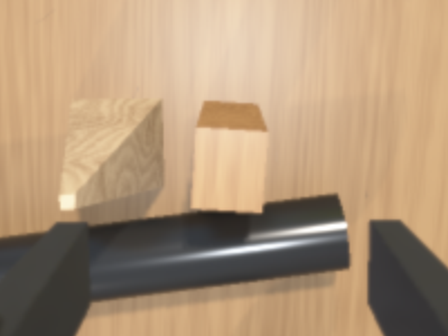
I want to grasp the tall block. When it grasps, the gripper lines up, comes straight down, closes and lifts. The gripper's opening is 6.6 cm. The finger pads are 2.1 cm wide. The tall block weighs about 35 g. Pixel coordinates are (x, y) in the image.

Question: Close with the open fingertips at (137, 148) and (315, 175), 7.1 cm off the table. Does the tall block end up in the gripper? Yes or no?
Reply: Yes
